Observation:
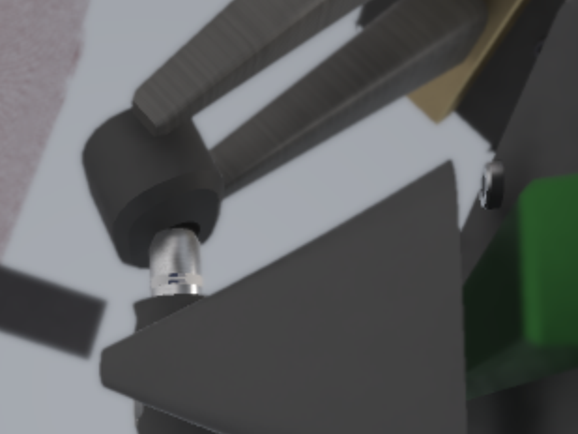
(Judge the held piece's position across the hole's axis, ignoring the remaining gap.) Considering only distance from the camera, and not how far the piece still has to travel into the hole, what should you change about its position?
Move it farther from the camera

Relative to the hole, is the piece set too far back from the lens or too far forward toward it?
Too far forward toward the lens, 4.7 mm.

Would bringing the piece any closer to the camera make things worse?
Yes

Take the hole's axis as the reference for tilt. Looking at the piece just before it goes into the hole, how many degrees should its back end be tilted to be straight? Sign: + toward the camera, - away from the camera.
+5.8°

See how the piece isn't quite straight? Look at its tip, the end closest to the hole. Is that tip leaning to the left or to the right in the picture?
Right
